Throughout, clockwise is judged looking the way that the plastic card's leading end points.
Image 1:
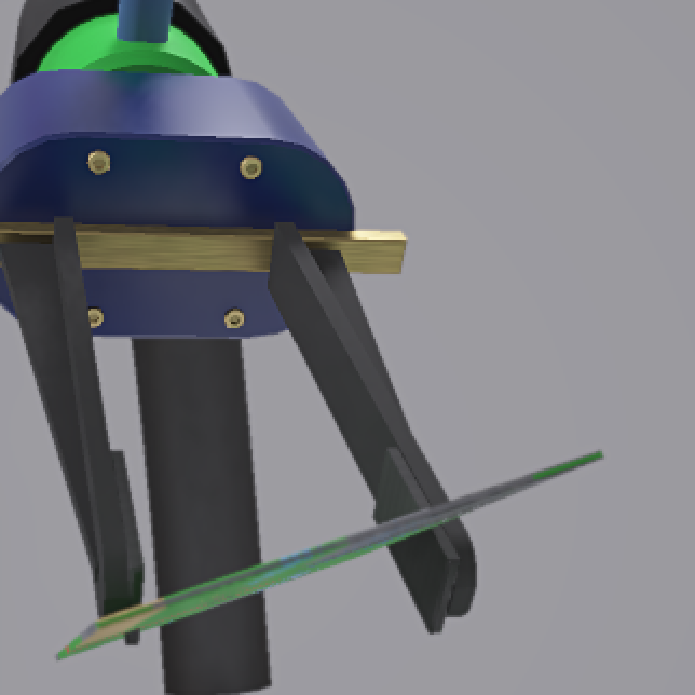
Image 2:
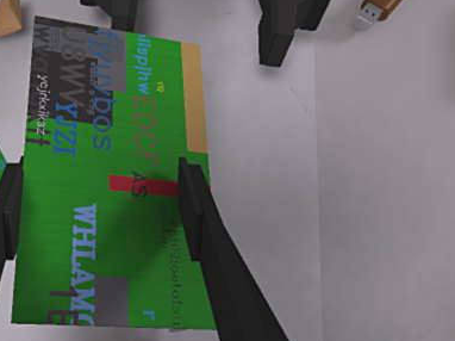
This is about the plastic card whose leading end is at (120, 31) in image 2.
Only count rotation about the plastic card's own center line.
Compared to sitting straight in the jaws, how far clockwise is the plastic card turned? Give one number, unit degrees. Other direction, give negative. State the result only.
17
